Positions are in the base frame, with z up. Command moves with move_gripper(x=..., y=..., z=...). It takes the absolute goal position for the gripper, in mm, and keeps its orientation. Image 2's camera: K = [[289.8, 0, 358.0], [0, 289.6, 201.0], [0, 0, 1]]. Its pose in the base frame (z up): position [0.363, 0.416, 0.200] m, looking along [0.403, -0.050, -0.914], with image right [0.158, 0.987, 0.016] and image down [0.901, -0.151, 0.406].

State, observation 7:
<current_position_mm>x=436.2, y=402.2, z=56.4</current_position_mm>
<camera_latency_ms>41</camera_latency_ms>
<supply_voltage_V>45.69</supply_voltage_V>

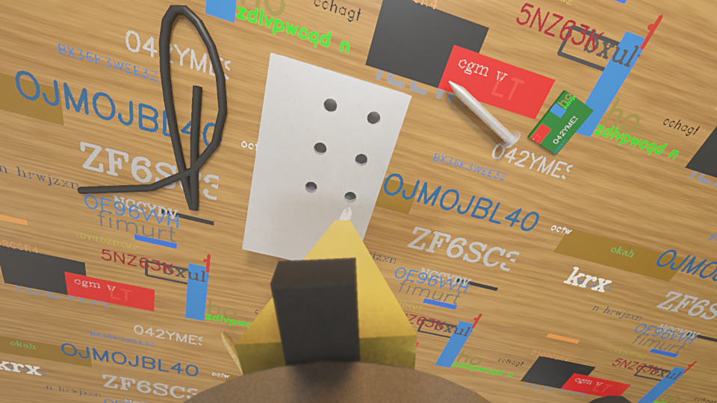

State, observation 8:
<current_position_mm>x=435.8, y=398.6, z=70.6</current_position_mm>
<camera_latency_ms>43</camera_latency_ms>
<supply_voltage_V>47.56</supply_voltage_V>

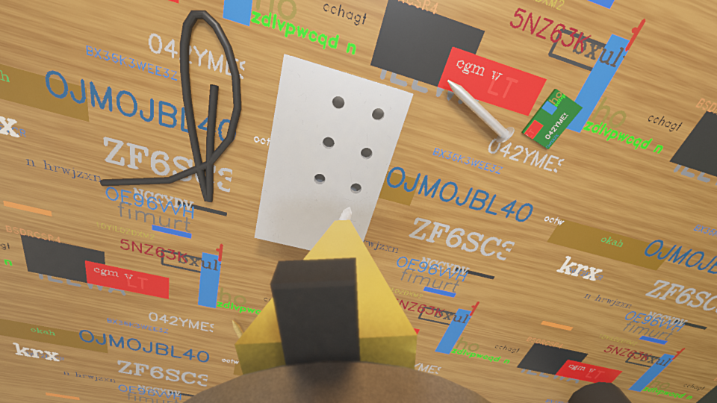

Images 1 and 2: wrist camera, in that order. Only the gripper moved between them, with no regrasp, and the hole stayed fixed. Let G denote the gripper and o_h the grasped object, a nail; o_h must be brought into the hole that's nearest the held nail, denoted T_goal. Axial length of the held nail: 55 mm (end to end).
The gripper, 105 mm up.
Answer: move_gripper(x=435.8, y=398.6, z=175.6)
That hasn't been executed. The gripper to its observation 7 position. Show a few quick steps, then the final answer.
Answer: Now at x=435.8, y=398.6, z=70.6
Move by x=0.4, y=3.6, z=-14.2
x: 435.8 + 0.4 = 436.2
y: 398.6 + 3.6 = 402.2
z: 70.6 - 14.2 = 56.4
Answer: move_gripper(x=436.2, y=402.2, z=56.4)
